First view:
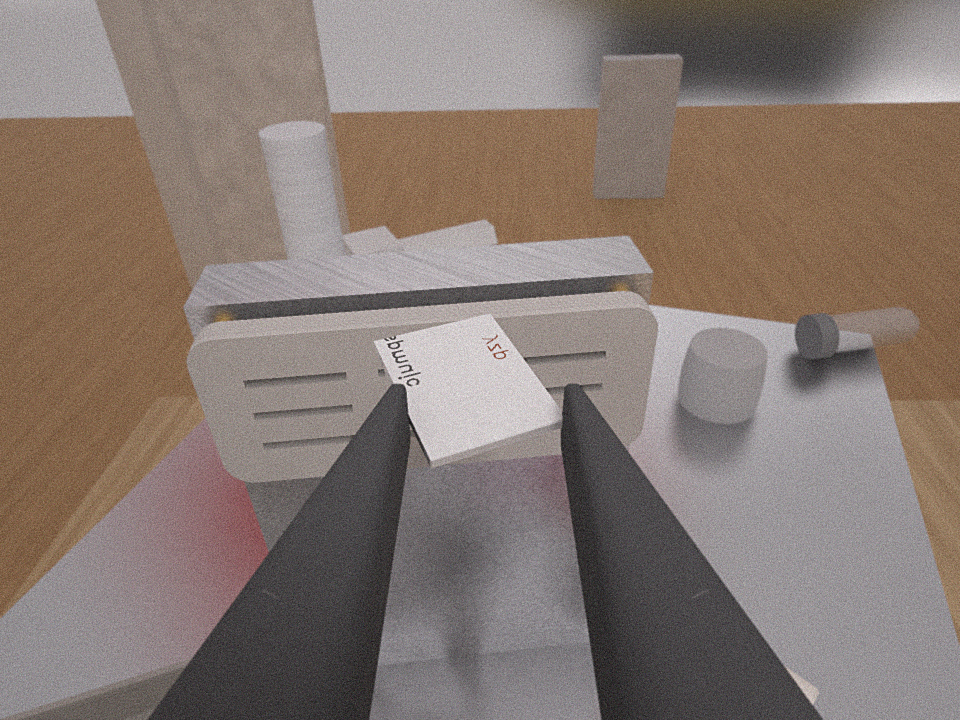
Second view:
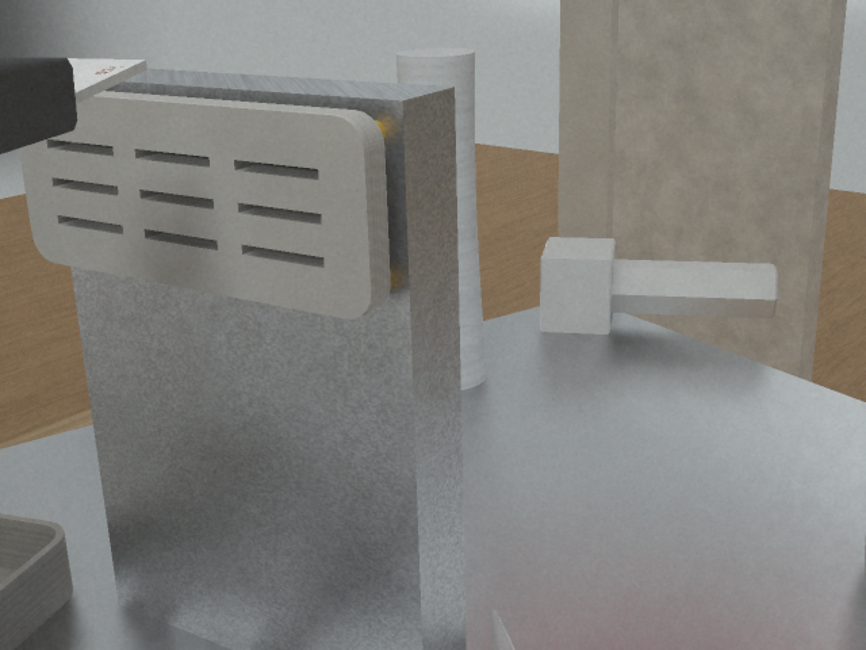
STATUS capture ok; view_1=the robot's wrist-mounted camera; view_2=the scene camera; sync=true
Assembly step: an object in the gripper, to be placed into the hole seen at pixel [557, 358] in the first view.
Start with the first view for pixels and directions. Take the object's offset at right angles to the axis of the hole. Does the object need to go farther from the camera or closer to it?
Farther from the camera, by 29.5 mm.
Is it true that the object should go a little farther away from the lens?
Yes
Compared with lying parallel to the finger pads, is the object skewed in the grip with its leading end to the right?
No
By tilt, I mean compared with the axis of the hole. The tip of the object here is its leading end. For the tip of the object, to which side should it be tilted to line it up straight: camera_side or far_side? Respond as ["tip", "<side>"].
["tip", "far_side"]
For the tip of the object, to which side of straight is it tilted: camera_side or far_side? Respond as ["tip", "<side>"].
["tip", "camera_side"]
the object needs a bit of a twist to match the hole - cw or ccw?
ccw
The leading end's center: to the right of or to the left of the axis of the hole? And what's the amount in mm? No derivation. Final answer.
25.1 mm left
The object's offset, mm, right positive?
-25.1 mm
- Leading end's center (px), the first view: [433, 330]
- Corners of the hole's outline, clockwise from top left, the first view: [508, 358], [606, 350], [605, 358], [508, 366]
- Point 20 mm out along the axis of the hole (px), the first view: [574, 410]
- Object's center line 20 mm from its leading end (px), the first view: [472, 395]
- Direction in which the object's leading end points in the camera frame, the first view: [-0.40, -0.60, 0.69]
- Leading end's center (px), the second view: [96, 63]
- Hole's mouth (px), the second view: [275, 169]
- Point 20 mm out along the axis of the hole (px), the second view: [215, 188]
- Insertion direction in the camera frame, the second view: [0.53, -0.30, 0.79]
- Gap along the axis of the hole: 21.5 mm
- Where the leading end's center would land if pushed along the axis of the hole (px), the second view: [167, 52]
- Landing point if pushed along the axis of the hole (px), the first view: [429, 278]
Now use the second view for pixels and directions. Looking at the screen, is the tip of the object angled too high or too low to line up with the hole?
Too high
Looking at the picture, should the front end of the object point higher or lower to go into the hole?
lower
